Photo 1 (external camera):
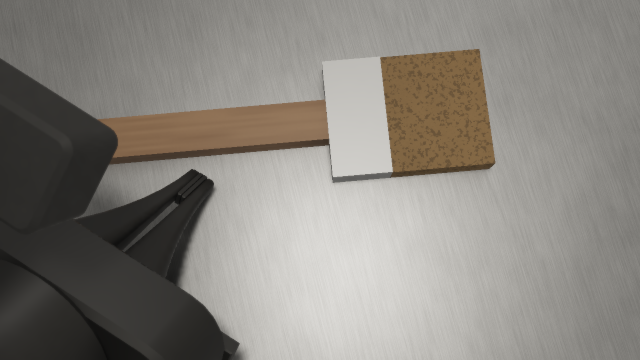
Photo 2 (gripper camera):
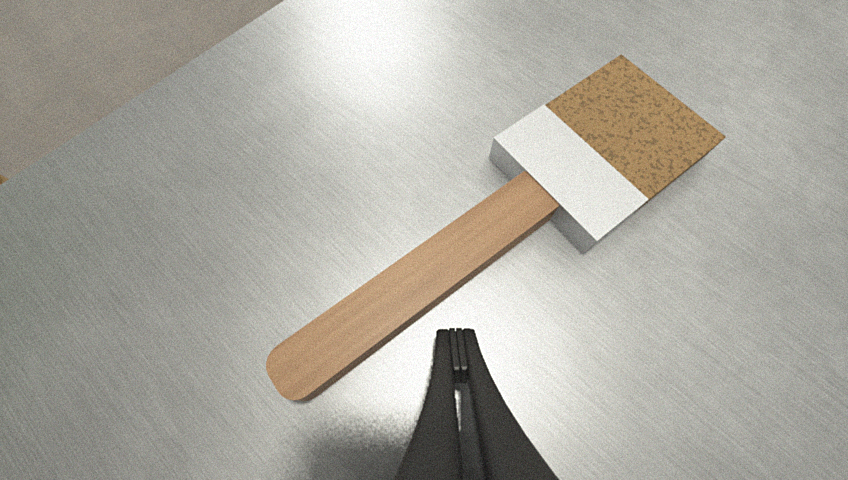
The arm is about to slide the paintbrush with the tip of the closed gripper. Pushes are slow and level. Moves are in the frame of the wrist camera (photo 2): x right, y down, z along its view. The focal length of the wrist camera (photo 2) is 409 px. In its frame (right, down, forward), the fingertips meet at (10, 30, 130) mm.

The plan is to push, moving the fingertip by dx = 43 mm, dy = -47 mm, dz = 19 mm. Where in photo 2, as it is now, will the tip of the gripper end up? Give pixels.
(568, 194)

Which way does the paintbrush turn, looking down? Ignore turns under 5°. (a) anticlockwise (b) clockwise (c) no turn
c
